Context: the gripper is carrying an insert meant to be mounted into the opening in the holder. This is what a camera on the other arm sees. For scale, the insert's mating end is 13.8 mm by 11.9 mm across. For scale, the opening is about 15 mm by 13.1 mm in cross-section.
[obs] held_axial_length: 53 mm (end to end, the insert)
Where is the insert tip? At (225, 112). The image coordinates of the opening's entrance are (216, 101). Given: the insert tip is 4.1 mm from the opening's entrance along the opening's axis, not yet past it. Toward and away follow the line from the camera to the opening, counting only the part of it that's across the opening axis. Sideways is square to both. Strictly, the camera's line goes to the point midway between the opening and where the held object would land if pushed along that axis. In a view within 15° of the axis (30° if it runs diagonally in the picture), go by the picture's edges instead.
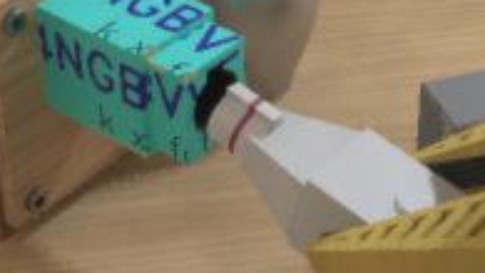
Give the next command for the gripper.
Tilt the insert's rear end 9 degrees up in the image and 11 degrees toward the camera, pivoting on its tip. Shift the insert 1.1 mm up in the image and 1.7 mm away from the camera. Then push it straight in.
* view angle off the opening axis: 57 degrees
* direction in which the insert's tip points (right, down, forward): [-0.78, -0.50, 0.39]
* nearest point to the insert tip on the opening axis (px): (231, 108)
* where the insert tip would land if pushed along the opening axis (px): (209, 104)
